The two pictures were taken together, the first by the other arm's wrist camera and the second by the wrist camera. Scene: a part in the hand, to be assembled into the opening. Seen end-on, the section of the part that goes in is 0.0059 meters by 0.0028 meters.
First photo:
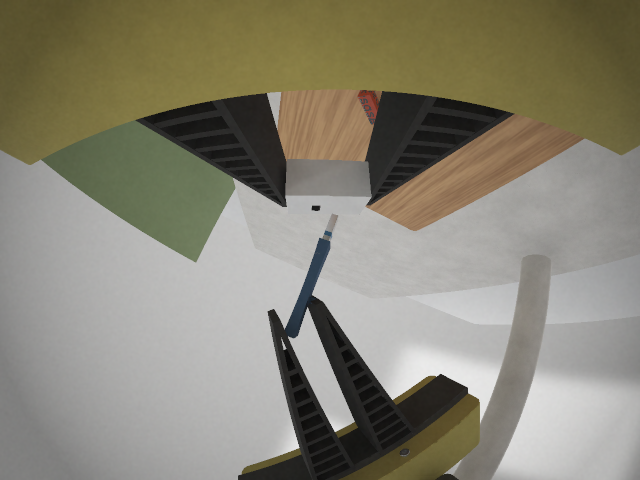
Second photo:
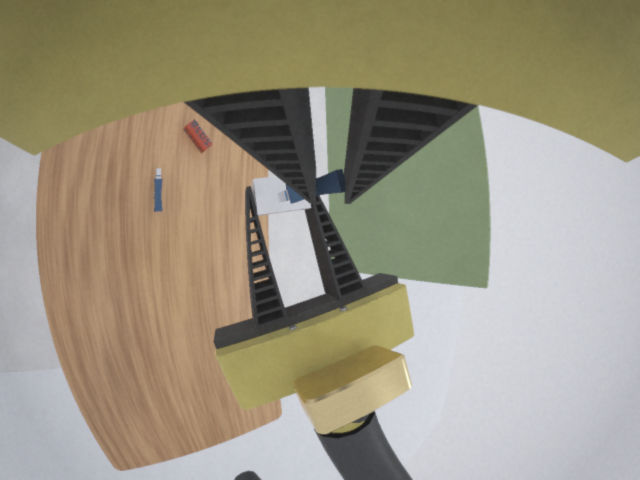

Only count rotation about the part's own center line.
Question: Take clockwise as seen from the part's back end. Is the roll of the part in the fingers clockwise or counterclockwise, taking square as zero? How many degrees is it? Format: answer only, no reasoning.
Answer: 19° counterclockwise
